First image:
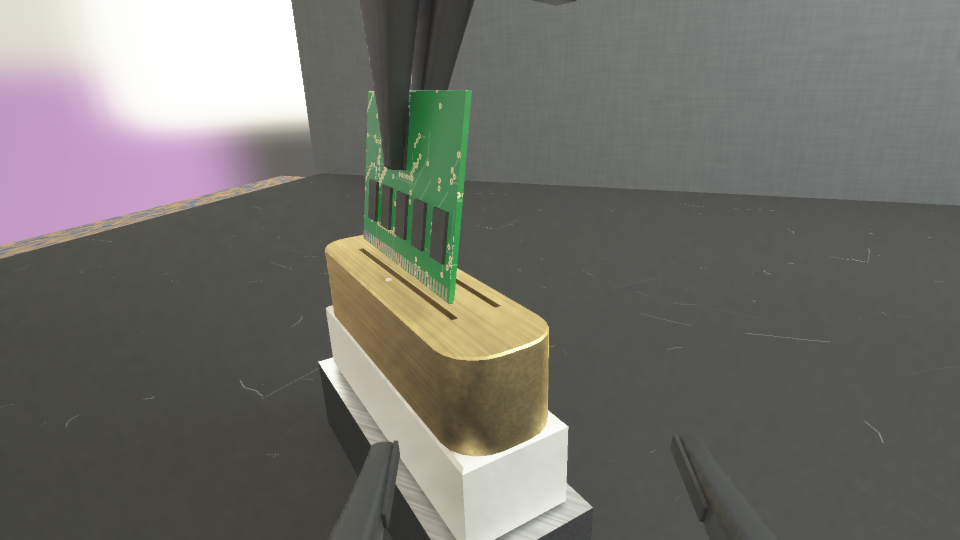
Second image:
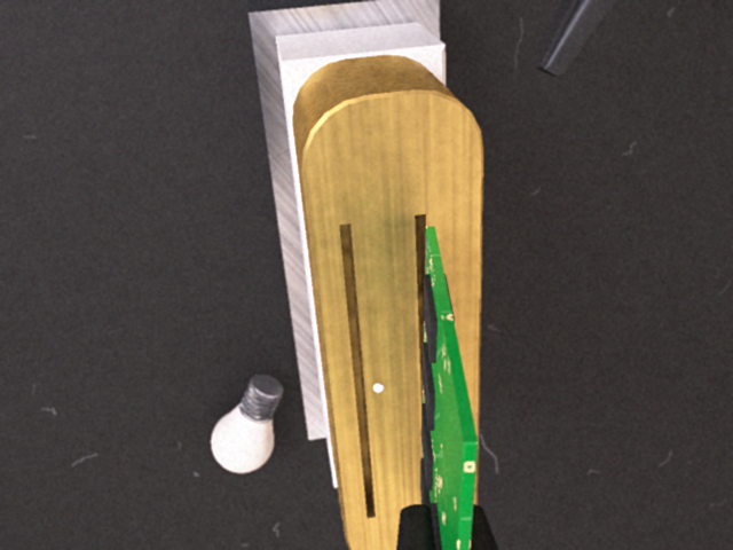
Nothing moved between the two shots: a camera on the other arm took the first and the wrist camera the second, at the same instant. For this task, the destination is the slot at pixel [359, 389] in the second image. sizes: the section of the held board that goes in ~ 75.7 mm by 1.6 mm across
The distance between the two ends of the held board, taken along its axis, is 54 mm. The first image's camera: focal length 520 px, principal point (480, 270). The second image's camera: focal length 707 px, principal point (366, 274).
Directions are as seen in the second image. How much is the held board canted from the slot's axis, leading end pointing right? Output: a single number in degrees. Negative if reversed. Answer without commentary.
9
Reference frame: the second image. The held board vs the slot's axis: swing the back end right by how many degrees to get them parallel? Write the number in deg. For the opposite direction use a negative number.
9
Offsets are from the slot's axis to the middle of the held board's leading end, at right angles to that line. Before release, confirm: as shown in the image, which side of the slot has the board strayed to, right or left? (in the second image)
Right
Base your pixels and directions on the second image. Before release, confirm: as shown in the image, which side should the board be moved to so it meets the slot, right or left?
Left
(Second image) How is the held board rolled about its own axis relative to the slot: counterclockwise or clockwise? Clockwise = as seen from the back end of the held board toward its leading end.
Clockwise
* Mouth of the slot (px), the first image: (437, 268)
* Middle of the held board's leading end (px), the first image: (400, 265)
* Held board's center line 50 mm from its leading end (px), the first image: (408, 106)
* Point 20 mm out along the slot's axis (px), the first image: (433, 212)
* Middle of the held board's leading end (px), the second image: (426, 392)
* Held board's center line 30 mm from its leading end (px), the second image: (440, 508)
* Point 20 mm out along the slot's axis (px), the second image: (375, 458)
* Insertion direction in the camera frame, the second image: [-0.15, -0.48, 0.86]
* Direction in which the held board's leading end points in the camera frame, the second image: [-0.01, -0.50, 0.86]
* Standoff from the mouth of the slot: 4.2 mm
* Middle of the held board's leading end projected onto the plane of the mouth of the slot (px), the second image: (421, 380)
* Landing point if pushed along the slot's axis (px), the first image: (401, 277)
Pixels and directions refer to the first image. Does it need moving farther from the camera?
Yes.
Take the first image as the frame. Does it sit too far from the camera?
No.
